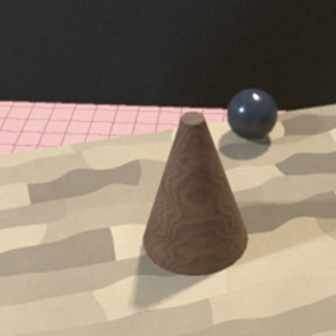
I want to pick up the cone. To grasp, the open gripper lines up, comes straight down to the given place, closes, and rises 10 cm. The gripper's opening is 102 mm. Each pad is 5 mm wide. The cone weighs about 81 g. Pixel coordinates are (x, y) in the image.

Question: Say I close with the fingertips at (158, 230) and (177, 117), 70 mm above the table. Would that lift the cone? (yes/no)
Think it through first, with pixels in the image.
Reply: Way in: clear.
The fingers overlap it by 11 mm from their tips.
They only catch its edge, so the first finger pushes it aside.
Answer: no
